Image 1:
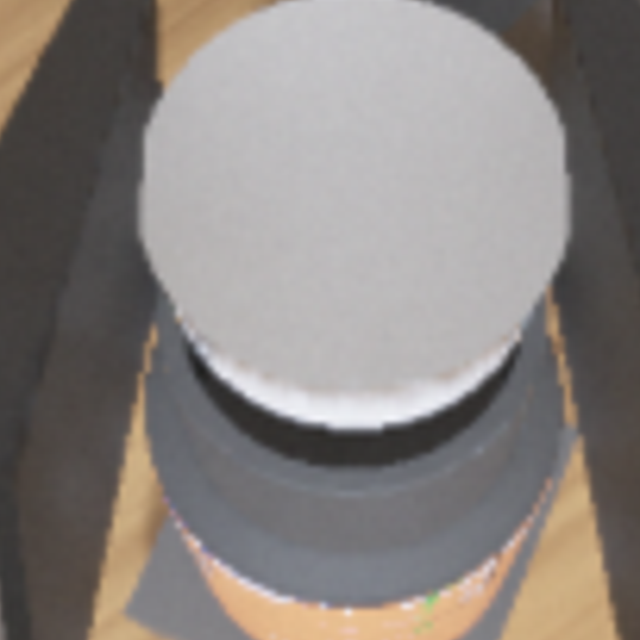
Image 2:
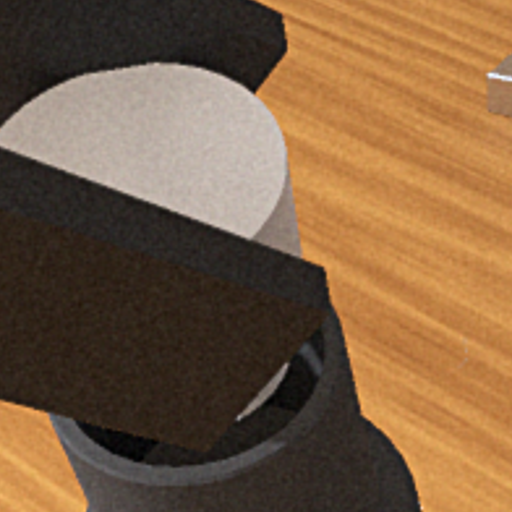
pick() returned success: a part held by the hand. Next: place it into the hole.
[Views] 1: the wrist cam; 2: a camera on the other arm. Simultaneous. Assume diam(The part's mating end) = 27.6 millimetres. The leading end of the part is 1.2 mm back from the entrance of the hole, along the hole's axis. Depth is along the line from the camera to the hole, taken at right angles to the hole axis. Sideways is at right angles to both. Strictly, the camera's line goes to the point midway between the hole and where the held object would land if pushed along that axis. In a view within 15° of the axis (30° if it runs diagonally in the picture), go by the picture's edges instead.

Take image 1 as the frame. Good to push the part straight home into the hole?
Yes. It's lined up and straight, so guide it straight in.
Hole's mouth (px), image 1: (352, 304)
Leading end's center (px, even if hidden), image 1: (353, 300)
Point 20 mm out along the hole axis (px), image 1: (350, 220)
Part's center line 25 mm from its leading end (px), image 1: (354, 189)
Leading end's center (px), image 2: (190, 352)
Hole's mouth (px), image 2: (193, 359)
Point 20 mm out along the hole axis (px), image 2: (148, 228)
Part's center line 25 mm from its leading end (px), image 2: (133, 184)
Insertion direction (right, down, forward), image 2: [0.03, 0.52, 0.85]
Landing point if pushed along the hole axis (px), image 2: (193, 360)
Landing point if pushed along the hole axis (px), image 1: (353, 304)
